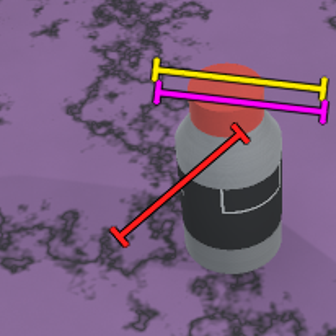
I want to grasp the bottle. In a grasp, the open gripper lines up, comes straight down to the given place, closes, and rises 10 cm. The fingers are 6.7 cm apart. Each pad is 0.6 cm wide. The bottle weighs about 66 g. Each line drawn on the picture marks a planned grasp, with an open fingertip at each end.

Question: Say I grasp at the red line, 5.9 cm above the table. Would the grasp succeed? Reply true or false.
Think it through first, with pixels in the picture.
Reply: Open fingertips: (119, 237) and (240, 133)
Way in: a finger hits the bottle at (235, 82).
Answer: false
